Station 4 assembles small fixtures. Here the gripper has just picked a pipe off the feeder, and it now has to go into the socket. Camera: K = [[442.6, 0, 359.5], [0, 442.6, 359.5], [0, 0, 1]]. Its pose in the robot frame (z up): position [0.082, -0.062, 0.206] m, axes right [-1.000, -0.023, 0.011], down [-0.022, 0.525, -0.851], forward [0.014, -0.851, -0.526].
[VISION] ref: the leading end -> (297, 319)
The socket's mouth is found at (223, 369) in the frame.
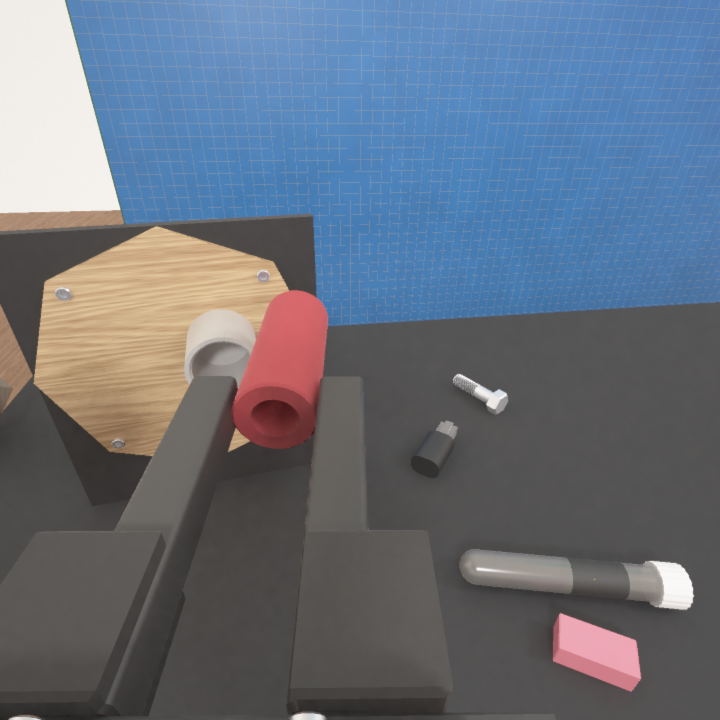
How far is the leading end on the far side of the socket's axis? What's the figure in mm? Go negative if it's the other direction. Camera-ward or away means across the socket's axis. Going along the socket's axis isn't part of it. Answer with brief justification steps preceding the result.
Leading end at (297, 319), socket at (223, 369)
Gap along the axis ≈ 10.9 mm
Pushed straight in, it lands at (292, 308)
Its miss has a component of 49.3 px towards the camera
Scale that way ≈ 2.02 px/mm
Offset = 49.3 / 2.02 = 24.4 mm
=> -24.4
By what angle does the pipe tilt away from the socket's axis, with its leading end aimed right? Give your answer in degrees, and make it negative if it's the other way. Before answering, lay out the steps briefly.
Leading end at (297, 319)
50 mm back along its center line: (280, 393)
If it were straight, that would be at (322, 387)
The difference has a component of 41.6 px left
At about 3.18 px/mm, that's 41.6 / 3.18 = 13.1 mm
Its rear end leans asin(13.1 / 50) = 15° that way, so its leading end points right
=> 15
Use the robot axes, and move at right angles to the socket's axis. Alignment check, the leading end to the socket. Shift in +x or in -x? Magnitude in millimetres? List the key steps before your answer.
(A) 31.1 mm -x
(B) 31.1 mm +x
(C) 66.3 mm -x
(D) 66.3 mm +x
Move right ≈ -34.0 mm, along [-0.95, -0.30, 0.05]
Move away from the camera ≈ 24.4 mm, along [-0.05, -0.01, -1.00]
x: -34.0 × -0.95 + 24.4 × -0.05 = 31.1 mm
=> B
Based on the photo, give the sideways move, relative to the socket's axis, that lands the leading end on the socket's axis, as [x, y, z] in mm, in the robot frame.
[31.2, 9.7, -26.1]
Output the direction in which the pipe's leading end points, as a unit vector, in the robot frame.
[0.04, -1.00, 0.03]
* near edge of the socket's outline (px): (217, 344)
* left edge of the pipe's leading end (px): (266, 320)
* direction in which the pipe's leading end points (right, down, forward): [-0.02, -0.55, 0.84]
